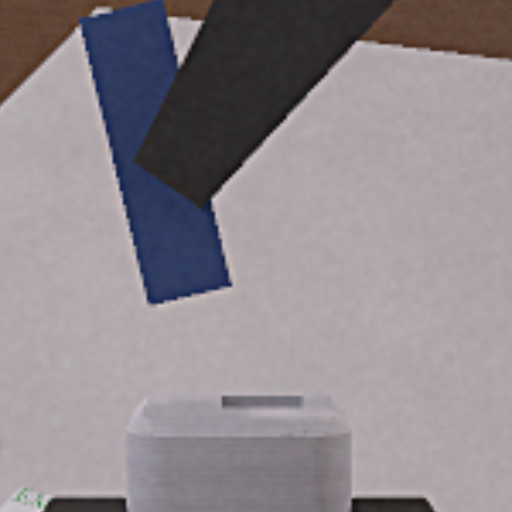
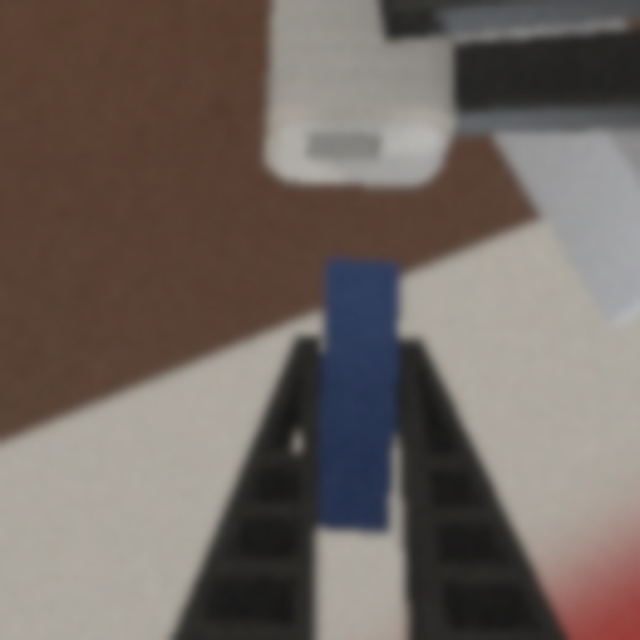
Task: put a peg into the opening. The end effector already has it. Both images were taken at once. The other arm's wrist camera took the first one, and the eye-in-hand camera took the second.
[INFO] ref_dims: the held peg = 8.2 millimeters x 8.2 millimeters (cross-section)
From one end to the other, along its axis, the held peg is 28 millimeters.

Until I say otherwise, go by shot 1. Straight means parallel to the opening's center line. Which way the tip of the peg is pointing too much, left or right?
It points too much to the right.

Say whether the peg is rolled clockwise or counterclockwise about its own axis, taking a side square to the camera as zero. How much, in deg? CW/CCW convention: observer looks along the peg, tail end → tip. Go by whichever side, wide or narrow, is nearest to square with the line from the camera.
2° clockwise

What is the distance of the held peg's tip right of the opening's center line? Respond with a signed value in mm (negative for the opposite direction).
-7.3

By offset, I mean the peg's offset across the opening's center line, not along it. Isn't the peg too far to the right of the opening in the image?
No

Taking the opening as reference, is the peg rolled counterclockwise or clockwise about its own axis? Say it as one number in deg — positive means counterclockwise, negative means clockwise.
0

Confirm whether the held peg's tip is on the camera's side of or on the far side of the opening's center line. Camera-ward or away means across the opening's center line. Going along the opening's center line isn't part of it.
Camera's side

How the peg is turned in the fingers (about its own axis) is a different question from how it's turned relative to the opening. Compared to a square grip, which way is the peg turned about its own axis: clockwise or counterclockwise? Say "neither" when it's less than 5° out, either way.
neither

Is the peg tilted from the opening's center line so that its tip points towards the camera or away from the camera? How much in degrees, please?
2° towards

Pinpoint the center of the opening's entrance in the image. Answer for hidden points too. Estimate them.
(263, 401)

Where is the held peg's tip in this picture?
(191, 294)

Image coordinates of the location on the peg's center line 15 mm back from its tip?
(155, 146)

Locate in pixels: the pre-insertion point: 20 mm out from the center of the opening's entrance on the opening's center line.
(263, 204)

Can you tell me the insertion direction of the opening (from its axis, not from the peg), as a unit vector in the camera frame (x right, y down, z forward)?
[0.00, 0.99, 0.13]

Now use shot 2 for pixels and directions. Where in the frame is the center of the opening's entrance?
(343, 146)

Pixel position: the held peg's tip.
(363, 262)

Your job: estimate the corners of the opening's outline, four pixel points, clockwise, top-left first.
(308, 131), (383, 134), (377, 161), (305, 158)

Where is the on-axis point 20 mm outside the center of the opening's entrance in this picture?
(341, 323)

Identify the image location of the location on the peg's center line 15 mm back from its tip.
(356, 400)

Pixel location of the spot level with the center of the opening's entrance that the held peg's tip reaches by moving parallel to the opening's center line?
(363, 169)

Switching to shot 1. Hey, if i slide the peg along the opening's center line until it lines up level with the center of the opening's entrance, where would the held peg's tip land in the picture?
(191, 406)
